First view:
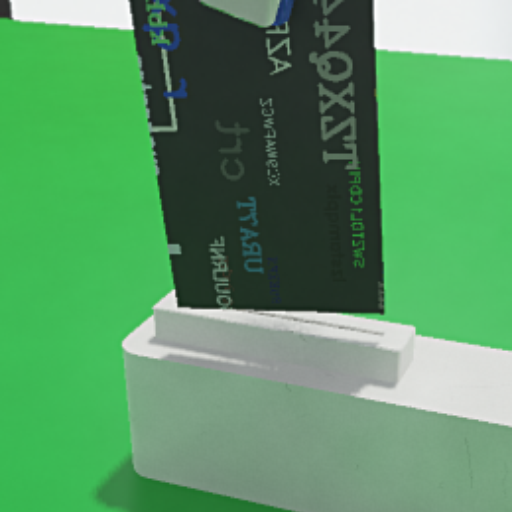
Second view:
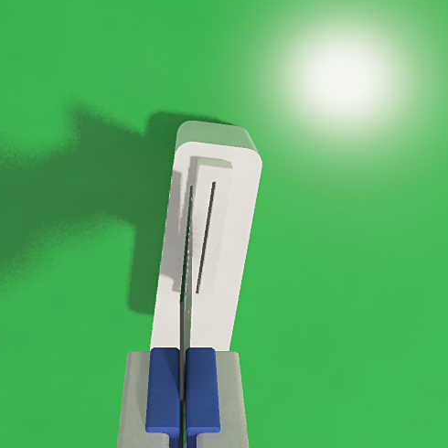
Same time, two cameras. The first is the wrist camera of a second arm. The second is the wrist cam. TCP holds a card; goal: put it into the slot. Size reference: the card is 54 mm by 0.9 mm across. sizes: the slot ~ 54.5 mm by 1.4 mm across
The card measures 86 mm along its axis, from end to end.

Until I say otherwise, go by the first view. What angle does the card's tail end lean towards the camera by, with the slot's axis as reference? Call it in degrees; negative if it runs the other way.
1
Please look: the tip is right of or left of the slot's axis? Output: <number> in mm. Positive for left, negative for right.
0.8
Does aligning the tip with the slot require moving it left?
no
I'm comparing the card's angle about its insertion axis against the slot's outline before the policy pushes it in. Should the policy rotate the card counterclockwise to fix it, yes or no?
No.
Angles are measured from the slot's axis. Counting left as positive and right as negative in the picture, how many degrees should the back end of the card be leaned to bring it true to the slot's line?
-5°
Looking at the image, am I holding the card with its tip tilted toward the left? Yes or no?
No
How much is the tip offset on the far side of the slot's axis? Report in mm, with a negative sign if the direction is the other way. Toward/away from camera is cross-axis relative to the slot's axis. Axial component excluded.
-6.1
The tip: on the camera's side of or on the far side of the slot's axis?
camera's side
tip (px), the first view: (279, 311)
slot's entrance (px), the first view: (282, 316)
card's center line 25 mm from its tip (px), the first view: (269, 215)
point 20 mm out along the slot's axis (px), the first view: (282, 242)
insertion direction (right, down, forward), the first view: [-0.02, 0.83, 0.55]
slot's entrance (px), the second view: (205, 239)
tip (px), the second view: (191, 246)
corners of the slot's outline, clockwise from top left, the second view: (212, 183), (215, 184), (198, 292), (195, 292)
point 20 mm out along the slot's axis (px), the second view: (207, 265)
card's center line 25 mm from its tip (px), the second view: (189, 276)
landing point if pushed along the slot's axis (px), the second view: (191, 241)
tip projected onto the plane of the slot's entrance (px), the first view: (279, 326)
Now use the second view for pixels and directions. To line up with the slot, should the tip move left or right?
right
